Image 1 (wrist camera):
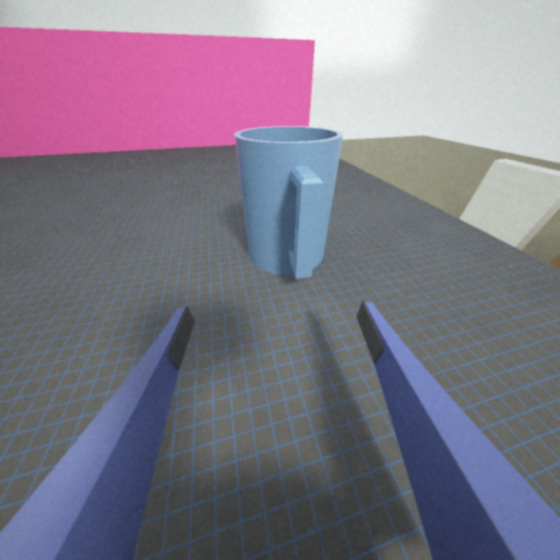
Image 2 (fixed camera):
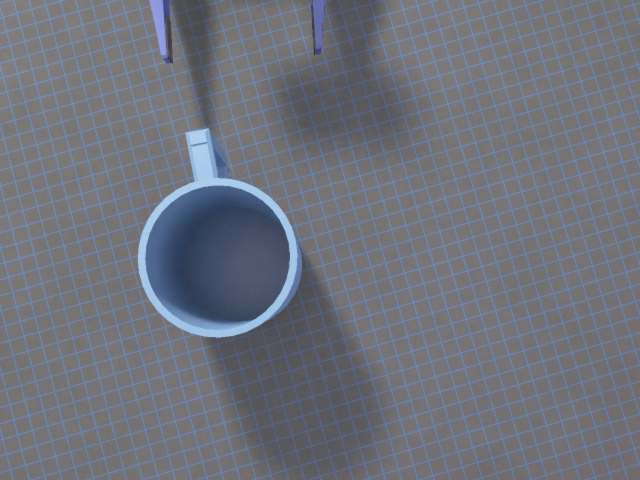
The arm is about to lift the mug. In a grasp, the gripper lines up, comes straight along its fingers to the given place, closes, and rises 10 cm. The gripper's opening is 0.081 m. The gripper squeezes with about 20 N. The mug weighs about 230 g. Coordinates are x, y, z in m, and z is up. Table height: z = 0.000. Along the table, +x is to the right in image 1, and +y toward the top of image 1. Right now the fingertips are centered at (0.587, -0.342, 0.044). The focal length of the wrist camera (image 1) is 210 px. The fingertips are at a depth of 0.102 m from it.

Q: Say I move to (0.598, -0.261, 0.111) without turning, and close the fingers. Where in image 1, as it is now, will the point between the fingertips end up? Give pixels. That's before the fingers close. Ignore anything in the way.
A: (297, 120)

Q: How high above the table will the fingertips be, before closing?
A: 0.111 m

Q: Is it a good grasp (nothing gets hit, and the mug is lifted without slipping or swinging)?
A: No.
